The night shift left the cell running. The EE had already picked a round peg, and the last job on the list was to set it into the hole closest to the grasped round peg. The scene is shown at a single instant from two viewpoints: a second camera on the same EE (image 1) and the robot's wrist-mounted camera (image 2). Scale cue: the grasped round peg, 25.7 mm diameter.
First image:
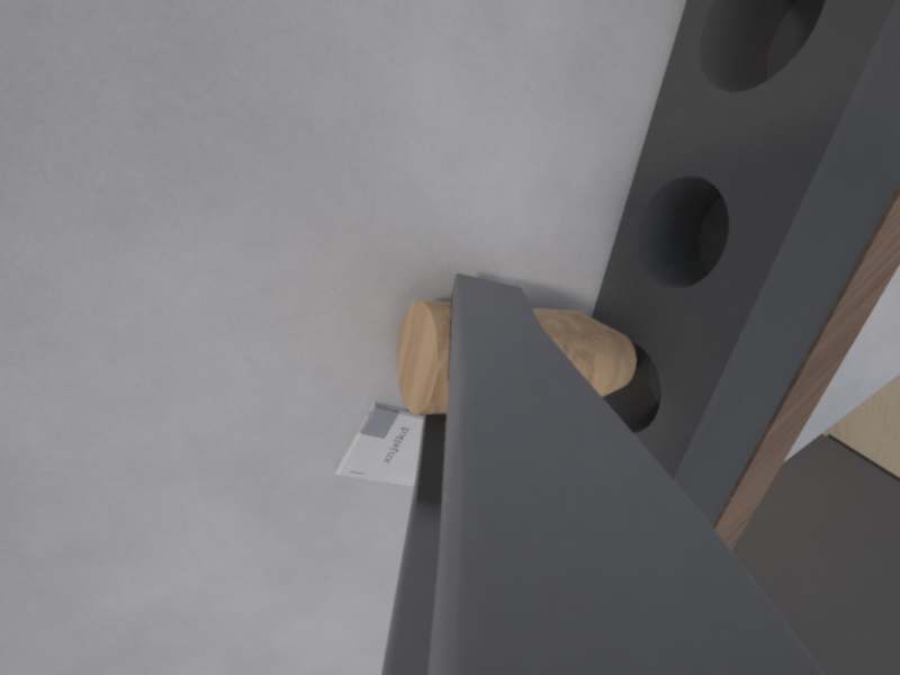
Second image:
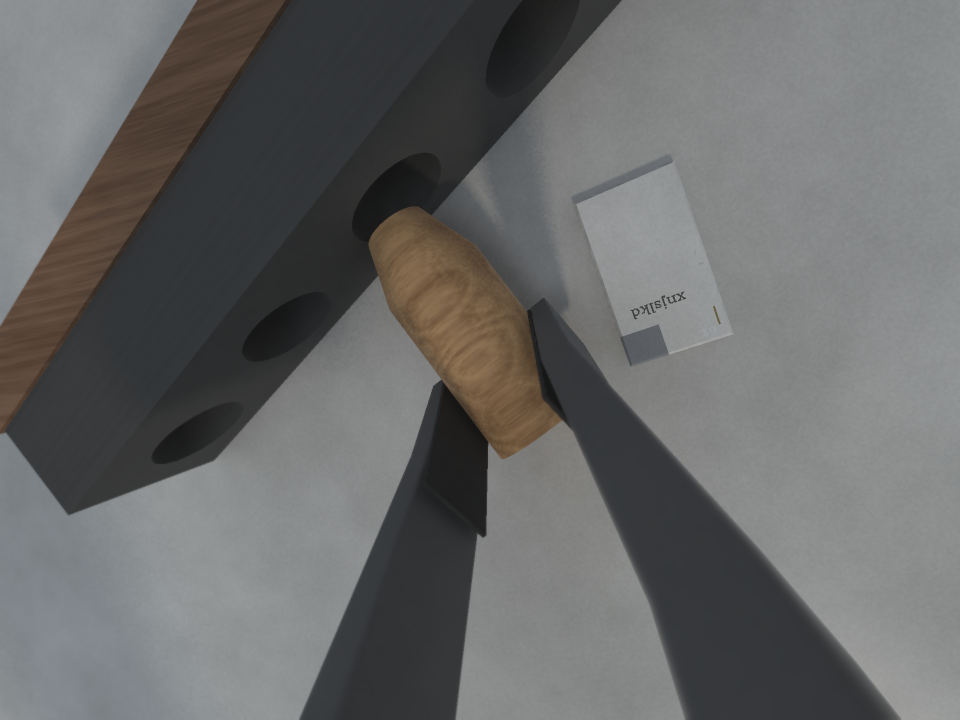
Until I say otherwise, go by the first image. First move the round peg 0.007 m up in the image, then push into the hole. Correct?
No. That move goes the wrong way. Tilt the round peg's rear end 5° down in the image and 2° away from the camera, pivoting on its tip. Shift the round peg 0.007 m down in the image. Then slide it straight in.
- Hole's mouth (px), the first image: [624, 386]
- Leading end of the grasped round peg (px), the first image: [614, 360]
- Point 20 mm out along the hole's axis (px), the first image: [564, 393]
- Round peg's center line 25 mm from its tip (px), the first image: [539, 359]
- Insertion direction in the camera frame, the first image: [0.91, -0.07, 0.40]
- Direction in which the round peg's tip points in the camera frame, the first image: [0.90, 0.02, 0.43]
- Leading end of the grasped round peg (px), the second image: [395, 229]
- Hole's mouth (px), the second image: [398, 199]
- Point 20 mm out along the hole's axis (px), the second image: [455, 262]
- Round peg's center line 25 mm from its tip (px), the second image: [457, 311]
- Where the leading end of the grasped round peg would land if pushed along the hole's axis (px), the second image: [389, 222]
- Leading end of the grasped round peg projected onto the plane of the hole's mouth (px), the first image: [620, 359]
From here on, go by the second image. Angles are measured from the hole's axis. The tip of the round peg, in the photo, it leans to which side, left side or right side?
right
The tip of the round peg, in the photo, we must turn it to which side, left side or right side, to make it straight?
left
